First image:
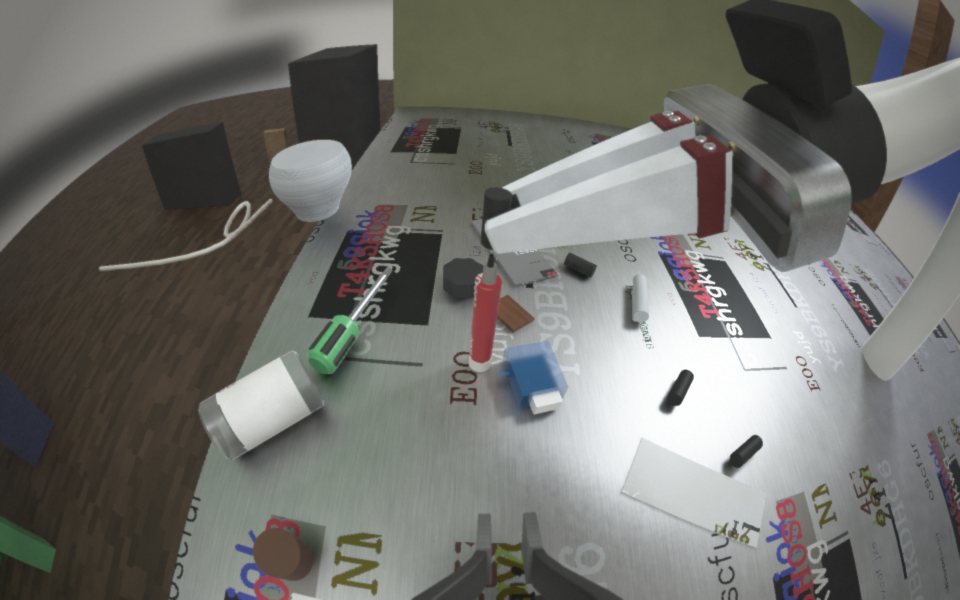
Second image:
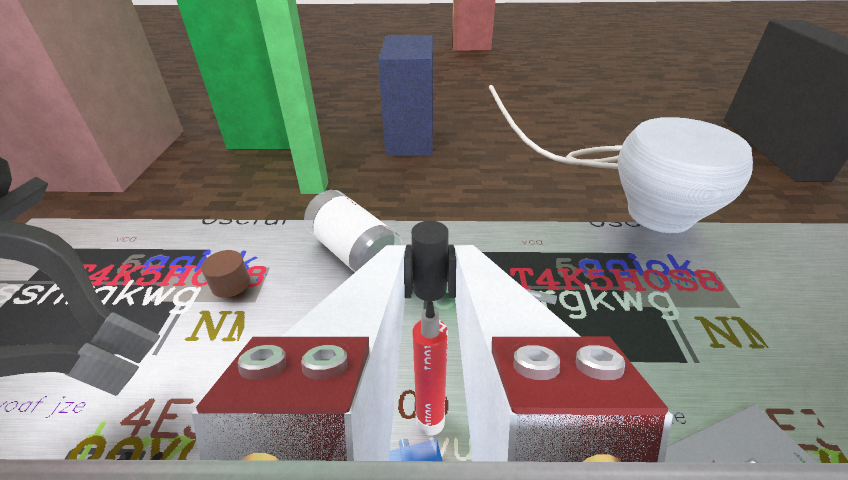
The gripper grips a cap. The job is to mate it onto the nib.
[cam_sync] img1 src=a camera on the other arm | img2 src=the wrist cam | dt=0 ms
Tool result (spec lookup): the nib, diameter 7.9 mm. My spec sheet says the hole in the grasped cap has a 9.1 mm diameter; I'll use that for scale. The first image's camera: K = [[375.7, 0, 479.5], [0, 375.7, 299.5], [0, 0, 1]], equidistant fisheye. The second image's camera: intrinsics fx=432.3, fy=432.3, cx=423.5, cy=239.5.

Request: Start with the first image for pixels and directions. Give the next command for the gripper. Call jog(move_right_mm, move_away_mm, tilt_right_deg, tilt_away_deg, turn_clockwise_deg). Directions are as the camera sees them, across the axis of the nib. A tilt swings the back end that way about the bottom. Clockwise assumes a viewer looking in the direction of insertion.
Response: jog(0.0, 0.0, 0, 0, 0)
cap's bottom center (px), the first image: [492, 242]
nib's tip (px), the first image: [491, 255]
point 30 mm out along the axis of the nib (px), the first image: [497, 204]
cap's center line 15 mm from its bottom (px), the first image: [495, 217]
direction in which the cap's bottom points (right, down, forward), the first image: [-0.07, 0.71, 0.70]
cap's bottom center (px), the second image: [430, 289]
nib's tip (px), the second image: [430, 303]
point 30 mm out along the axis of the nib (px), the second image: [430, 245]
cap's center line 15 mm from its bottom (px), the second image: [430, 260]
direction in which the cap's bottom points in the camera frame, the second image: [0.01, 0.77, 0.64]
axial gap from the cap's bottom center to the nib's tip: 8 mm
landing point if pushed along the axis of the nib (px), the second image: [430, 303]
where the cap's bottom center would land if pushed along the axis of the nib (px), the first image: [491, 255]
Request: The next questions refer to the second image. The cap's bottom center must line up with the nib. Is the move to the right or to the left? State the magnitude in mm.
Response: 0 mm
